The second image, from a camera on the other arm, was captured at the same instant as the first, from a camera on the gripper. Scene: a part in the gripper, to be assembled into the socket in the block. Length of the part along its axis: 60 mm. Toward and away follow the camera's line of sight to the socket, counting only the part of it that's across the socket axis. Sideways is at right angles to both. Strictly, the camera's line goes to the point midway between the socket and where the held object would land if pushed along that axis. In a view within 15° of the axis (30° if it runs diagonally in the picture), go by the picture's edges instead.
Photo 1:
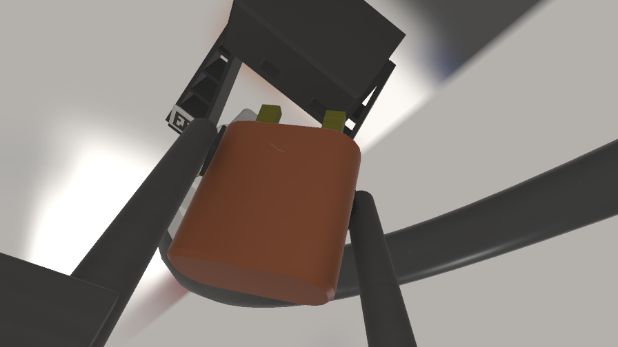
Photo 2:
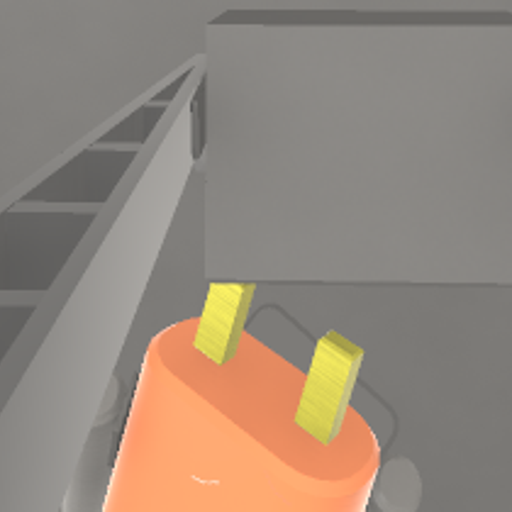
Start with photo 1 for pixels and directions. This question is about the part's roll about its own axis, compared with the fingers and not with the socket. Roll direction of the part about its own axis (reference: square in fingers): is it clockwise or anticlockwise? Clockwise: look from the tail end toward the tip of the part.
anticlockwise

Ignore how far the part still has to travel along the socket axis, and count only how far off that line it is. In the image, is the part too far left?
No

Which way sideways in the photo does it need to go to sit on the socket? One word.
left

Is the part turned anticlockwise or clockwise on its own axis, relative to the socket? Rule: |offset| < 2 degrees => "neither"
anticlockwise

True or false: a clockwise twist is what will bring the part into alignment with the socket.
True

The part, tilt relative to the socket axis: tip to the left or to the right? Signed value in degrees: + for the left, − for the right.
15
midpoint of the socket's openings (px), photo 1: [294, 88]
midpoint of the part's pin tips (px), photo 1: [303, 111]
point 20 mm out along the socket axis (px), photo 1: [262, 124]
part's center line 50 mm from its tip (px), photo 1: [259, 246]
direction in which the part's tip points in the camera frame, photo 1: [0.23, -0.80, 0.56]
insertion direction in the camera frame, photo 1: [0.50, -0.70, 0.51]
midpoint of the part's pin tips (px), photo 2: [287, 306]
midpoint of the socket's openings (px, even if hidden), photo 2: [334, 268]
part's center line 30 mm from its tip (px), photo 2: [239, 467]
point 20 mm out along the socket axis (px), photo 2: [334, 392]
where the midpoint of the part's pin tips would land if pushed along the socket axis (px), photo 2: [287, 259]
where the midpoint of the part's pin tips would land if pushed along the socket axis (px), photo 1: [315, 97]

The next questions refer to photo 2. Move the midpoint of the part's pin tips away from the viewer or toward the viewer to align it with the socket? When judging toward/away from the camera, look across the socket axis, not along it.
toward

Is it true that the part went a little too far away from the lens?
Yes
